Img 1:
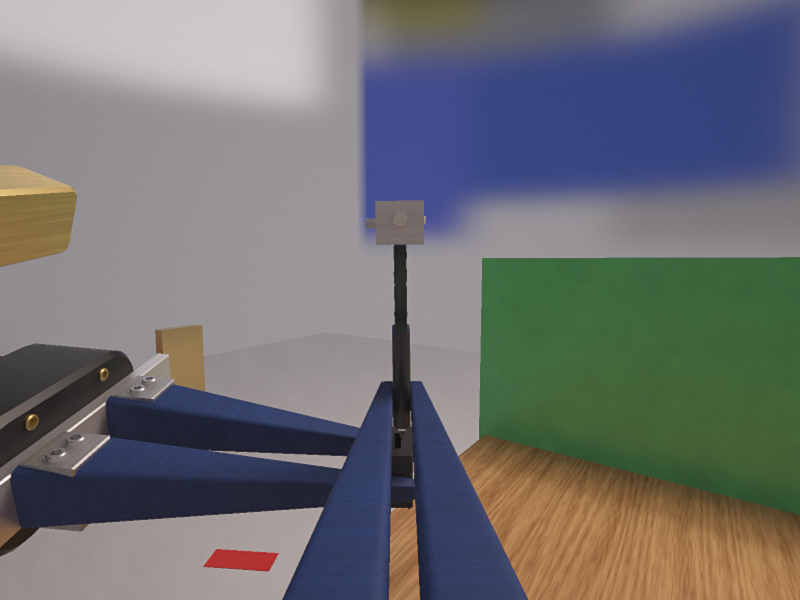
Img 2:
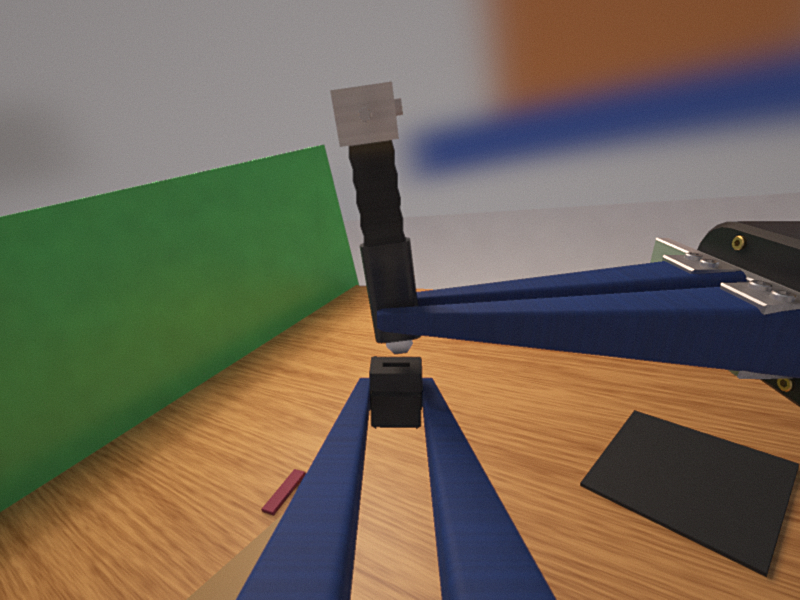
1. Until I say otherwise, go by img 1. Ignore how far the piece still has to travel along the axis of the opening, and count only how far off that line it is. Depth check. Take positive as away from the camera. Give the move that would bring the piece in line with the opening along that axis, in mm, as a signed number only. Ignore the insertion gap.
+1.7
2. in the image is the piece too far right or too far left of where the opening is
too far right
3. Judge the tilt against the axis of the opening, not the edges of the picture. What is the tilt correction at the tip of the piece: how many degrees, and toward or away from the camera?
7° away from the camera
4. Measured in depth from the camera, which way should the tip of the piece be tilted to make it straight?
Away from the camera
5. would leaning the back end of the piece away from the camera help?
no
